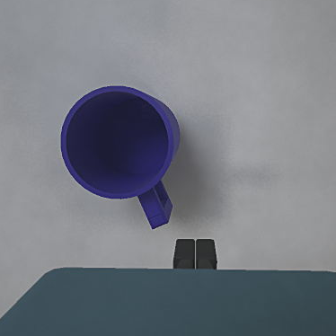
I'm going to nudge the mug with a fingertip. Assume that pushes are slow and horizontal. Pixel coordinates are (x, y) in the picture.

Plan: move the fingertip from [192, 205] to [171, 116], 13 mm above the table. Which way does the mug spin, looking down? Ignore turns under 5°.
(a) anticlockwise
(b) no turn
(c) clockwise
a
